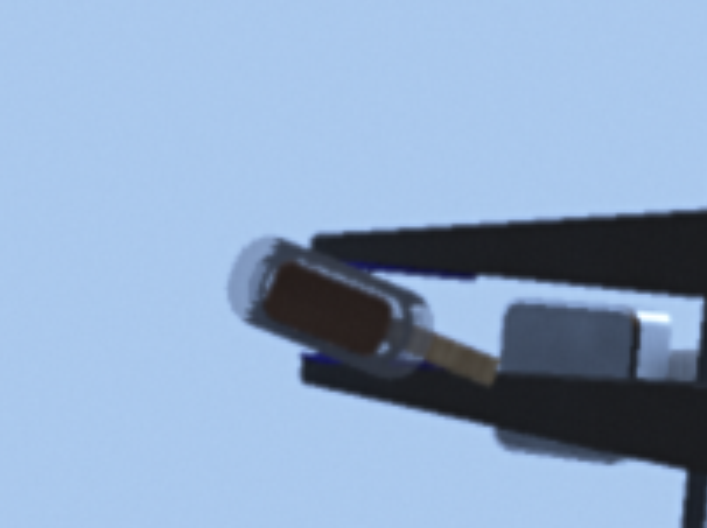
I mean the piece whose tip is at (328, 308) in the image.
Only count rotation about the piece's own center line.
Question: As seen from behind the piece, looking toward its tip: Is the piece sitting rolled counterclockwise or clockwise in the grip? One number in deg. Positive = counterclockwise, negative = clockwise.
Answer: 17.1
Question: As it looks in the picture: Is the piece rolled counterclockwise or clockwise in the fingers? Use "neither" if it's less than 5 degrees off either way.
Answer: Clockwise
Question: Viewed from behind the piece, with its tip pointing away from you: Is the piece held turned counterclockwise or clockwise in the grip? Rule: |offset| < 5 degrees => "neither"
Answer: Counterclockwise
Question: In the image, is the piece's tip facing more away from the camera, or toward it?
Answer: Toward
